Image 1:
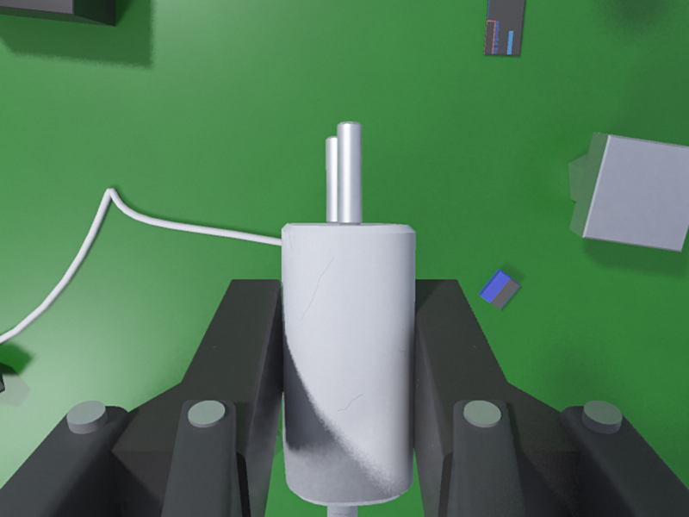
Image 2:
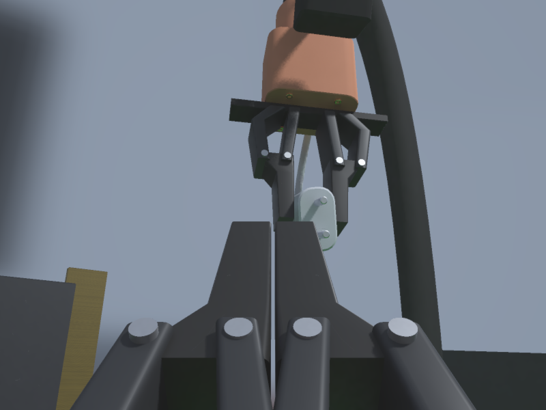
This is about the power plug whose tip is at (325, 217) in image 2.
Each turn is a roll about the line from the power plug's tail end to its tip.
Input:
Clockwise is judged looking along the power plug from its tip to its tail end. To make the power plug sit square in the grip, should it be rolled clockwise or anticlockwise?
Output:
Clockwise

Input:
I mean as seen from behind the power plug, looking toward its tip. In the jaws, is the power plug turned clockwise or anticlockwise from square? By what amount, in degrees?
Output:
7 degrees clockwise
